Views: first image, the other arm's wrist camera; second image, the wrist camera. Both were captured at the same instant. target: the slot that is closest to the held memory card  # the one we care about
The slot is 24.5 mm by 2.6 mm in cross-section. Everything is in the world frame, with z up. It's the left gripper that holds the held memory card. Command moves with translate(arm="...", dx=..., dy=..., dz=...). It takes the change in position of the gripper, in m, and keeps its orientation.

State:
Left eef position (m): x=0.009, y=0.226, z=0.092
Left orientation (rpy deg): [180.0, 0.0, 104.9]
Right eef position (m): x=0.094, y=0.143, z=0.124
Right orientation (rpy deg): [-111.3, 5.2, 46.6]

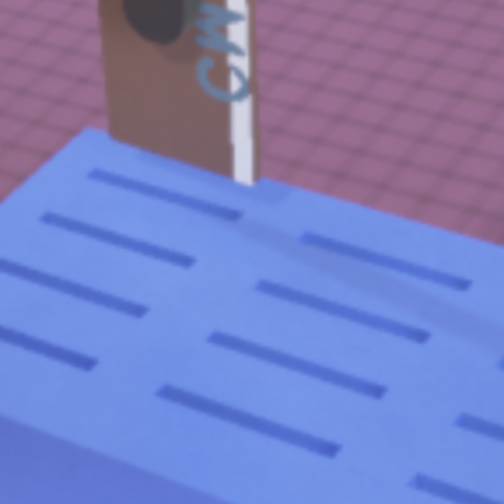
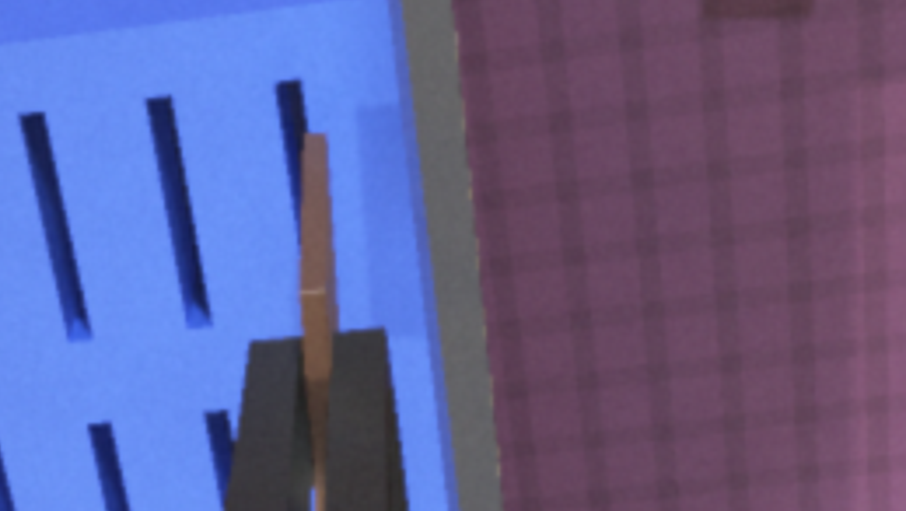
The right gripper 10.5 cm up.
translate(arm="right", dx=0.000, dy=0.000, dz=0.105)
